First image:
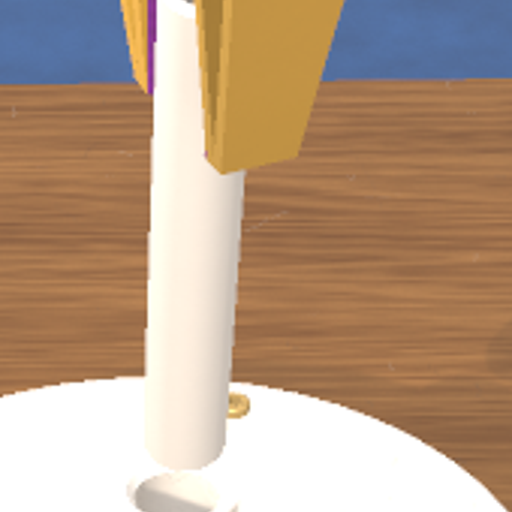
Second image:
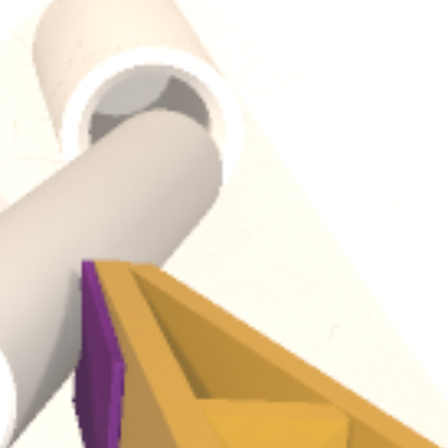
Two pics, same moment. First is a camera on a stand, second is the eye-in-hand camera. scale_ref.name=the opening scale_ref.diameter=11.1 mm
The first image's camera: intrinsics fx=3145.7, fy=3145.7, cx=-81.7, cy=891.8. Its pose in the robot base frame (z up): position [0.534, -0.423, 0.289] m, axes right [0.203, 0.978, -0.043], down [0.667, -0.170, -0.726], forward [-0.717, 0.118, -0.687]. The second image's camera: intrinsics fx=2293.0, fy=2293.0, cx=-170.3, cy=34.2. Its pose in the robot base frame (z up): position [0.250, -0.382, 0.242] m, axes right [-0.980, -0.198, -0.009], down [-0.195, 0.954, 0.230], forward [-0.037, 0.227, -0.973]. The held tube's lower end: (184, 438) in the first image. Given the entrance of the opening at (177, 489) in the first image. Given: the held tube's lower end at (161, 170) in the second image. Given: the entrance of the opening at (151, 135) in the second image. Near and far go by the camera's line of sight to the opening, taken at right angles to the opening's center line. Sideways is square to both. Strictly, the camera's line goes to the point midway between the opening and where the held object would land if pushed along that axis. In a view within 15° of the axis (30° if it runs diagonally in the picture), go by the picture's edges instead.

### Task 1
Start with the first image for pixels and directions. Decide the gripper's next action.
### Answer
Swing the held tube's tail end 18° away from the viewer, pivoting on its leading end. Shift the held tube 1 mm to the left. Then guide it straight in.
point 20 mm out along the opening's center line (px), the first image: (179, 360)
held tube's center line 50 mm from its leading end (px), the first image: (198, 176)
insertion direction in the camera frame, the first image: [0.04, 0.73, 0.69]
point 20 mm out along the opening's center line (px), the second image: (183, 202)
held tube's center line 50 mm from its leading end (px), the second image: (40, 284)
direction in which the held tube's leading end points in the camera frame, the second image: [0.30, -0.09, 0.95]
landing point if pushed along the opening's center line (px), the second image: (149, 145)
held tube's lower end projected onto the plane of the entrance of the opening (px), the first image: (183, 488)
